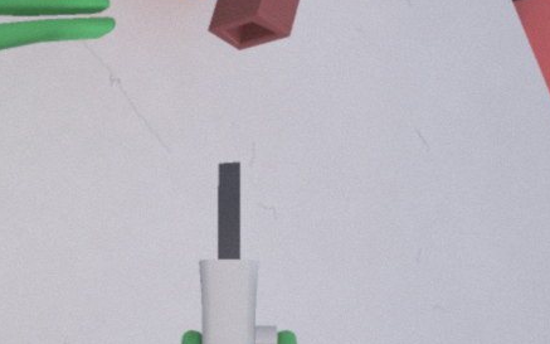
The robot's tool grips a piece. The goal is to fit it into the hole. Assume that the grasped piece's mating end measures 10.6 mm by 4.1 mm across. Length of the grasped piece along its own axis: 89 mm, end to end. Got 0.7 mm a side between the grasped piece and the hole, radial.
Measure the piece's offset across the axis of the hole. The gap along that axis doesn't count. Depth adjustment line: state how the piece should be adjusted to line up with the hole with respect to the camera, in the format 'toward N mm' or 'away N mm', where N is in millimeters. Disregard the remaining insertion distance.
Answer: away 3.0 mm
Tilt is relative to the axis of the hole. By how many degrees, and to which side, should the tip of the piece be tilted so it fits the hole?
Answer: 15° to the right
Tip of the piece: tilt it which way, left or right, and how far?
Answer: 15° to the right
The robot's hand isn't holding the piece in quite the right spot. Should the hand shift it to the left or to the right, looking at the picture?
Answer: It should shift it to the left.
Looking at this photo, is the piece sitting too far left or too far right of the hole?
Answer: It's sitting too far right.
